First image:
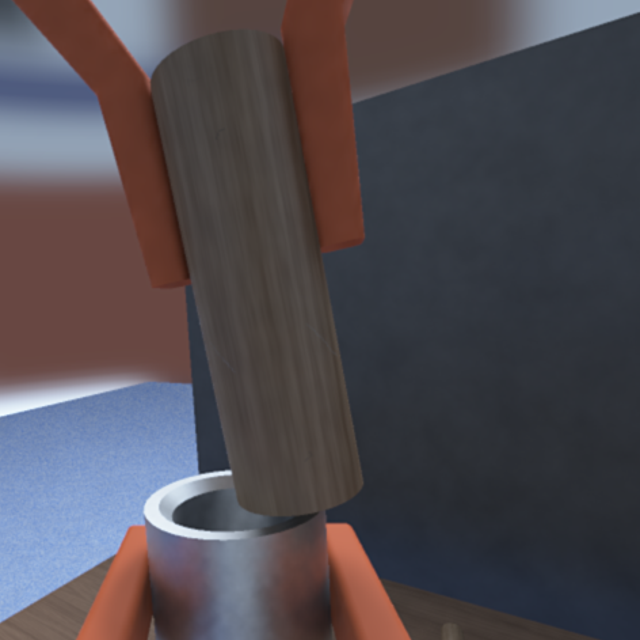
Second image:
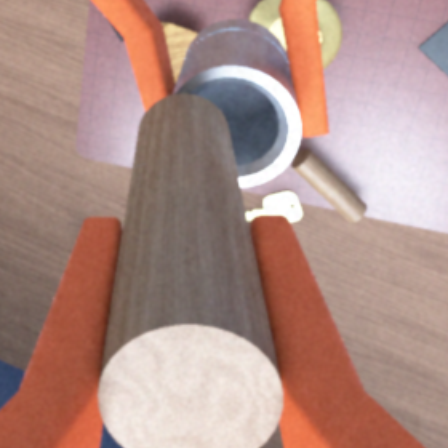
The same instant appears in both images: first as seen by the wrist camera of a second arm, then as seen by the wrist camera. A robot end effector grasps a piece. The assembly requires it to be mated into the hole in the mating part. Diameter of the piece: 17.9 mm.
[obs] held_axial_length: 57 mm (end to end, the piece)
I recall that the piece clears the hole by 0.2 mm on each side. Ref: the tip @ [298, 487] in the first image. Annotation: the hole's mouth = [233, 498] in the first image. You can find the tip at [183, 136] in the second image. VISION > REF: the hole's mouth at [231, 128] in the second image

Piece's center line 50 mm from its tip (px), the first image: [228, 130]
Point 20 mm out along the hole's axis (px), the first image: [223, 362]
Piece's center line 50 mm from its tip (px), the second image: [188, 340]
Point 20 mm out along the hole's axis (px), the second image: [227, 187]
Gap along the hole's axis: 1 mm
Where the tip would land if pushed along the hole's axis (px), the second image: [184, 133]
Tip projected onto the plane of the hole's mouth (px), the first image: [299, 496]
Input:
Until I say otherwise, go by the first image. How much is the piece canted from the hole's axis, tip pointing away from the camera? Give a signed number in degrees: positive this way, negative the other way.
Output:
+0.9
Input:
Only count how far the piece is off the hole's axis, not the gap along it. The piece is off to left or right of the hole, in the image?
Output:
Right
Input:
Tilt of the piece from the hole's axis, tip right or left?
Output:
Right
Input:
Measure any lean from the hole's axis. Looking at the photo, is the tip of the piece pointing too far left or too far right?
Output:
It's pointing too far right.
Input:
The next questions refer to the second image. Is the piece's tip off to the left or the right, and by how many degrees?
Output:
The left, 6.9°
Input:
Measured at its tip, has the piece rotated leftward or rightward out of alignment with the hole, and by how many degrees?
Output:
Leftward, 6.9°
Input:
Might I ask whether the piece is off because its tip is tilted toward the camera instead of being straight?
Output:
No
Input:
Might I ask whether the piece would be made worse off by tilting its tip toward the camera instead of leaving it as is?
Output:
No
